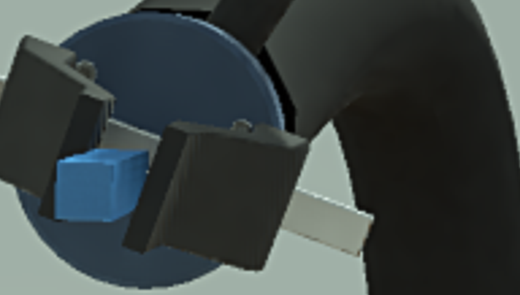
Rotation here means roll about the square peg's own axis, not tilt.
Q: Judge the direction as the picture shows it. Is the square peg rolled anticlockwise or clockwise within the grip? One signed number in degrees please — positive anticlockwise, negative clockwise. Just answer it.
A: 19

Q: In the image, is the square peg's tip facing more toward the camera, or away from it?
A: toward

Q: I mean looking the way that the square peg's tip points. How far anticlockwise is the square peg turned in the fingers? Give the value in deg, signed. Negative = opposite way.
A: -19
